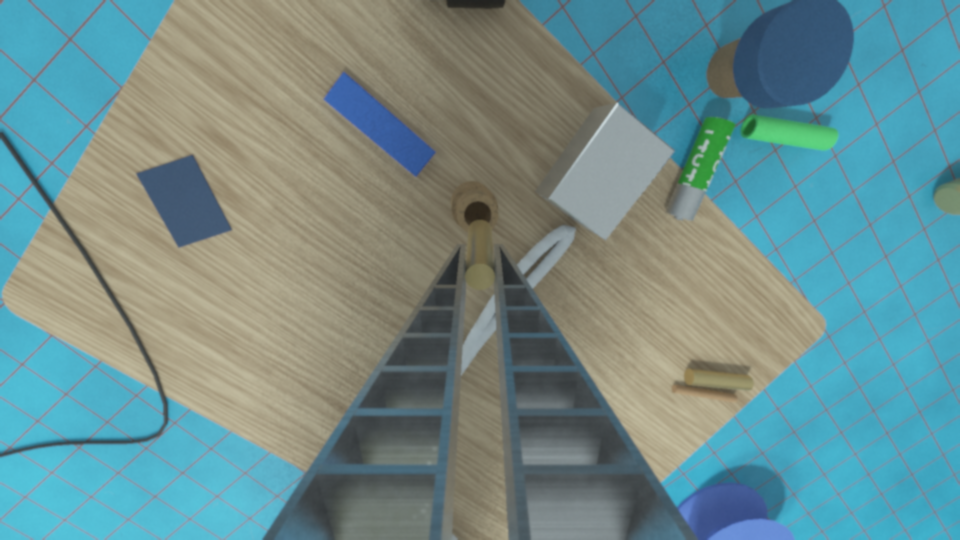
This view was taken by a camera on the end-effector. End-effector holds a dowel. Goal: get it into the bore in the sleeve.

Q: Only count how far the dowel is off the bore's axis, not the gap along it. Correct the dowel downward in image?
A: No
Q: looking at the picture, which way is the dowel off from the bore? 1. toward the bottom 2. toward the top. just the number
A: 1
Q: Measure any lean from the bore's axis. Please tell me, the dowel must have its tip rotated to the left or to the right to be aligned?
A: To the left.
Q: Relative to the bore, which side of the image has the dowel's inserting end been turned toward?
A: Right
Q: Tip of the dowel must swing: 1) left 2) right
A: 1
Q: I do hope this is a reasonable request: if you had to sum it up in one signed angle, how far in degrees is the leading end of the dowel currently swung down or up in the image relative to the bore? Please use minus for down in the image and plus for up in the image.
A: +10°
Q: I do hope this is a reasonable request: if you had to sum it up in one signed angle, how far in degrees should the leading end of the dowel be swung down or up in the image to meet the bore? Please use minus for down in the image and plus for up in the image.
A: -10°
